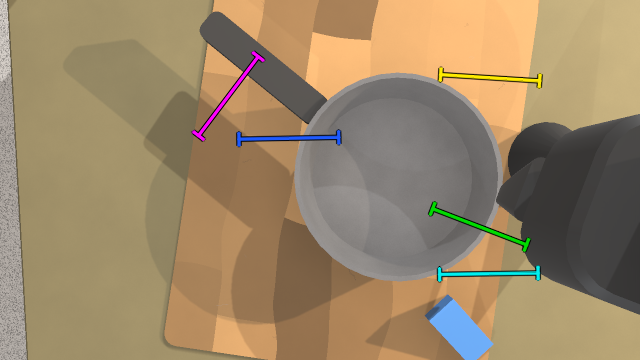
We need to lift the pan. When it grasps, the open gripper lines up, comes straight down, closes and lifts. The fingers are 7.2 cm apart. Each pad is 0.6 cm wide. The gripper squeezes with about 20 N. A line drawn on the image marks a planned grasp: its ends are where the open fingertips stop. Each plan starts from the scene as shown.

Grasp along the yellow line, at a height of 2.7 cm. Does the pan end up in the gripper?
No

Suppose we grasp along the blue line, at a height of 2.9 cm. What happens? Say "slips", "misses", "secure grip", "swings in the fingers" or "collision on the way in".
swings in the fingers
